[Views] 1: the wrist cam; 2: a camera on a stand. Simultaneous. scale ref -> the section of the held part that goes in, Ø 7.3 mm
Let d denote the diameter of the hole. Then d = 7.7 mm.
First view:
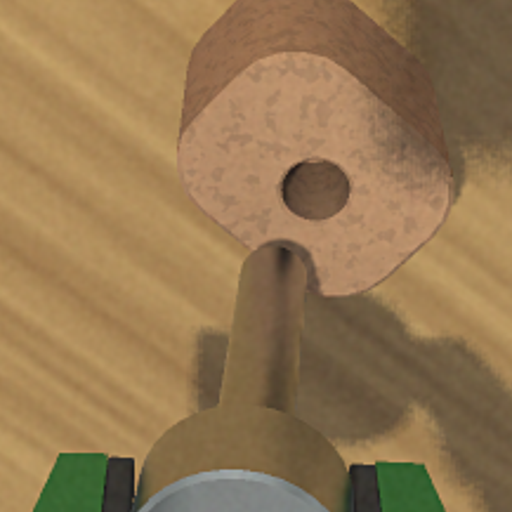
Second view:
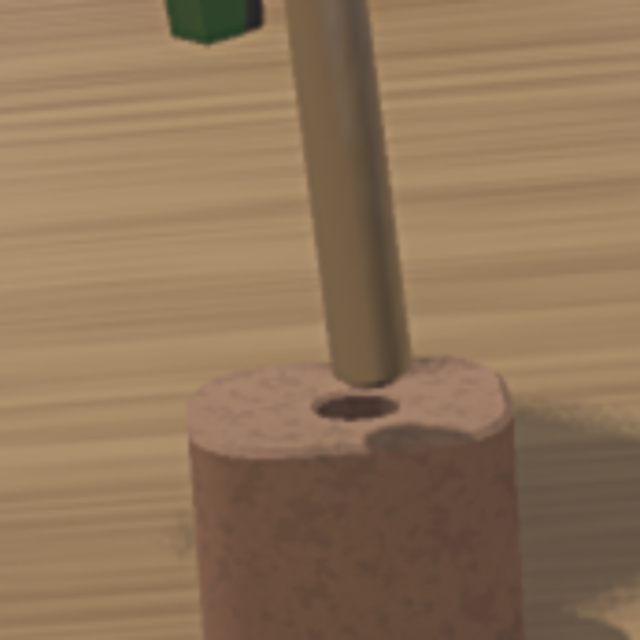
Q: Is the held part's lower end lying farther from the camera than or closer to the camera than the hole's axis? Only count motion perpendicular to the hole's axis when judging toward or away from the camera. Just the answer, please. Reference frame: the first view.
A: farther
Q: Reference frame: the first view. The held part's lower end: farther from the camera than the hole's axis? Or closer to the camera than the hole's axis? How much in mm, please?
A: farther, 6.9 mm
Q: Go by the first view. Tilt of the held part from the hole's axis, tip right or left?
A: right
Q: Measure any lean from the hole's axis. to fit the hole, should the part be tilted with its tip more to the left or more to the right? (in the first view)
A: left
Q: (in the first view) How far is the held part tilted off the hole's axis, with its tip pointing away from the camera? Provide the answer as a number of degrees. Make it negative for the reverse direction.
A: +1
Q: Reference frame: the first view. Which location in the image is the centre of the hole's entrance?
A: [315, 192]
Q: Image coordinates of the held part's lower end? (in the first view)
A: [274, 271]
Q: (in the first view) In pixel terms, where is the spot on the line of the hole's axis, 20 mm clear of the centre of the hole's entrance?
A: [319, 283]
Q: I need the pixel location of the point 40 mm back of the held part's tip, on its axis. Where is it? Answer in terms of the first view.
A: [246, 489]
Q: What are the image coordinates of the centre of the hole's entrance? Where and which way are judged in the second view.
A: [357, 404]
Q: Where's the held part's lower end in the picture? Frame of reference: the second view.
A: [373, 378]
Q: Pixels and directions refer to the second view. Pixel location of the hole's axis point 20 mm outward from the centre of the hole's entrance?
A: [344, 199]
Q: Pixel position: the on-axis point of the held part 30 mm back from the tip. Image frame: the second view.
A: [334, 66]
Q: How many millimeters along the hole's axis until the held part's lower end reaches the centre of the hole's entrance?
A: 5.4 mm
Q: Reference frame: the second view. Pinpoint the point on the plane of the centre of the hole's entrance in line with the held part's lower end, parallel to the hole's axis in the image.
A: [377, 434]
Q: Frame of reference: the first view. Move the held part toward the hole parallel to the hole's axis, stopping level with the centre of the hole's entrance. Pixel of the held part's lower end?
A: [274, 247]
